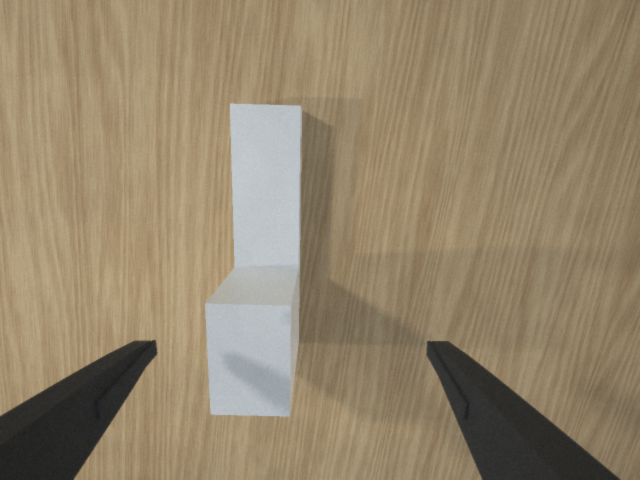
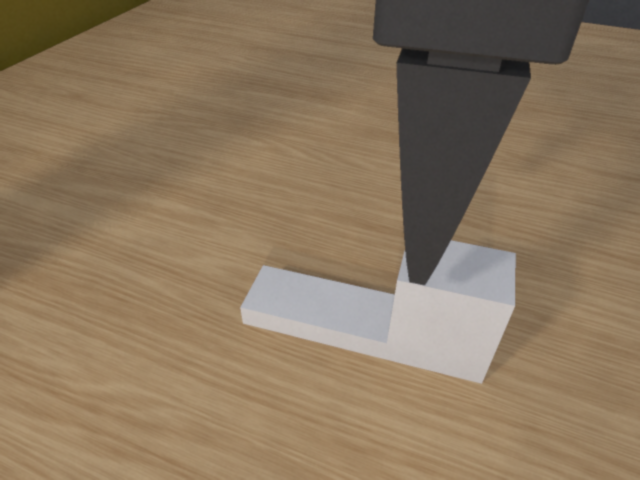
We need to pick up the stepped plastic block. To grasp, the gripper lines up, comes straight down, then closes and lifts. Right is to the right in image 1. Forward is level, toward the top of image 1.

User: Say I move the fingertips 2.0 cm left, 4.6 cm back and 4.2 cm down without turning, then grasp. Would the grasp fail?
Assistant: No

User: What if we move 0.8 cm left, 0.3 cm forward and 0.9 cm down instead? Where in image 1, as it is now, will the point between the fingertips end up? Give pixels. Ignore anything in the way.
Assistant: [271, 327]

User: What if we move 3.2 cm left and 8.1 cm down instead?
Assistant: [248, 274]

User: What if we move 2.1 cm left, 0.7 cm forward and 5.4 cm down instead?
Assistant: [259, 279]

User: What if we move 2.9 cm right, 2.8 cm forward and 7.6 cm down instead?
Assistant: [352, 230]

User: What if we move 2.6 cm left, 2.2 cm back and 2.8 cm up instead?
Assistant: [196, 466]

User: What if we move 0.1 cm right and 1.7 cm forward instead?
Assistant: [292, 303]
